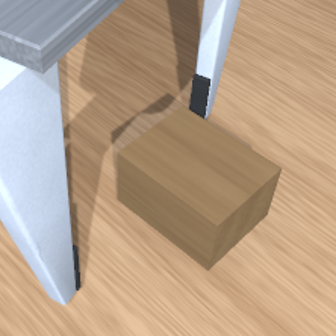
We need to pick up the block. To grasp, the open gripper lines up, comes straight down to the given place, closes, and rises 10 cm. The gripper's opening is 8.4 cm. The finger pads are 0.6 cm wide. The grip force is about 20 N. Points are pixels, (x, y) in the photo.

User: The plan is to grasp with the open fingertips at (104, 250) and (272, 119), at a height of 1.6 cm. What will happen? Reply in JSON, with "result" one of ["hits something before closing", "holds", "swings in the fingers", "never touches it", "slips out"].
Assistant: {"result": "holds"}
